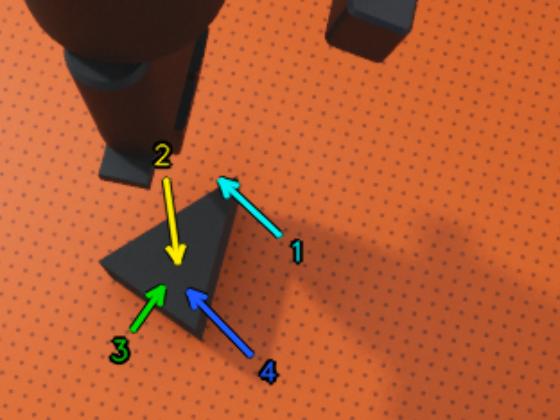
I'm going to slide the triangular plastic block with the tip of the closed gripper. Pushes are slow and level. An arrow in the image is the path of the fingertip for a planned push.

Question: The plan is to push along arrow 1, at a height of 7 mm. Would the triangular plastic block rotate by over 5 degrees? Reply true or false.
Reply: true
